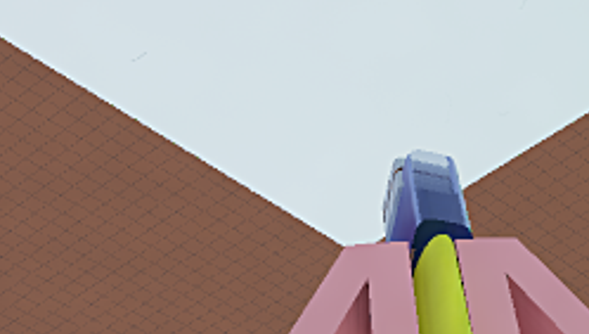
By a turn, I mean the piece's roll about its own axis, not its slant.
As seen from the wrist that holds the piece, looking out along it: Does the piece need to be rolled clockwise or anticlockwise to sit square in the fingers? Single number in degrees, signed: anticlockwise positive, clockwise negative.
15.1
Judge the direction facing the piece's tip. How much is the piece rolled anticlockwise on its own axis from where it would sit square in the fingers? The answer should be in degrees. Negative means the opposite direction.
15.1
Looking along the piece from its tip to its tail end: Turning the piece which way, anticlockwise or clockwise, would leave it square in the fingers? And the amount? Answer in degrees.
clockwise, 15.1°
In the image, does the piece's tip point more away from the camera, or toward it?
away
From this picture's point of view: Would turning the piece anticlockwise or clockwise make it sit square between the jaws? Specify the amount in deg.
anticlockwise, 15.1°
